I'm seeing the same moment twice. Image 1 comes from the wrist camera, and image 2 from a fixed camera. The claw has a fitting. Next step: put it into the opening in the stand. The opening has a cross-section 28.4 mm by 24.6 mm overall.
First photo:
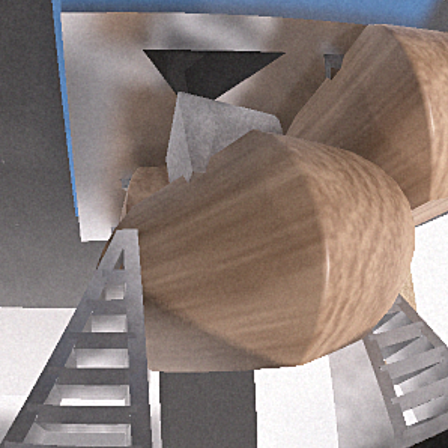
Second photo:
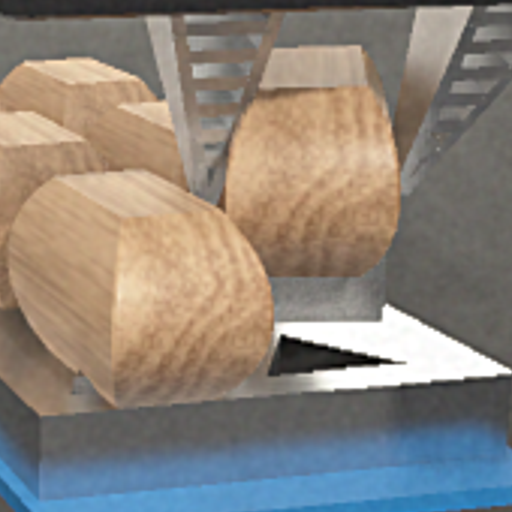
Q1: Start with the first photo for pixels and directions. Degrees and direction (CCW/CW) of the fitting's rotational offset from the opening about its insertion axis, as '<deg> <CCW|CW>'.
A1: 25 CW
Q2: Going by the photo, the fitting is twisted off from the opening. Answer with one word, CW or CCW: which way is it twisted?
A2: CW
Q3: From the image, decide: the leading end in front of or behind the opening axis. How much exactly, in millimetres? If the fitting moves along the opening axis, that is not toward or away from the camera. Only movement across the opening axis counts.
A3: 5.6 mm behind
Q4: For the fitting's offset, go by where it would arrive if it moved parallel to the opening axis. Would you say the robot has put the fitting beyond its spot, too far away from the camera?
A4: Yes
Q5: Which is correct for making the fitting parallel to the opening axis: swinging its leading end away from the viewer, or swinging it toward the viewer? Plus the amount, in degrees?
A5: 1° toward
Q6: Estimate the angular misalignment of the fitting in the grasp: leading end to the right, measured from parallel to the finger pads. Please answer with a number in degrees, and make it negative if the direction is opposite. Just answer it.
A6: -5
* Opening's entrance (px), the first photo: [208, 75]
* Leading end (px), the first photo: [207, 122]
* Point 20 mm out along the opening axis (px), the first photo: [225, 169]
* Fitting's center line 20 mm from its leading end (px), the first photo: [227, 217]
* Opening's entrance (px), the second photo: [319, 357]
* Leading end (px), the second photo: [306, 310]
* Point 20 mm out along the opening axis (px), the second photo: [325, 253]
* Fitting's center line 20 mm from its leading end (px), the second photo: [308, 208]
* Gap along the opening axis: 7.5 mm
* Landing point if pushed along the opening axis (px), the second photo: [304, 348]
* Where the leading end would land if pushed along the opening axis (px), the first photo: [202, 91]
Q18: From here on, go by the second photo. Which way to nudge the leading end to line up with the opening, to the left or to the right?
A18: Right
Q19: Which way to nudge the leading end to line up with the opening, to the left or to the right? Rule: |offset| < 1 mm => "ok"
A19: Right
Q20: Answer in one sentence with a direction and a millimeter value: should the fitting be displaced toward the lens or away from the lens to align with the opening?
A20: It should be displaced 5.2 mm toward the lens.
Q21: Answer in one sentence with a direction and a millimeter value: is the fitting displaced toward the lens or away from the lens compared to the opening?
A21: It is displaced 5.2 mm away from the lens.
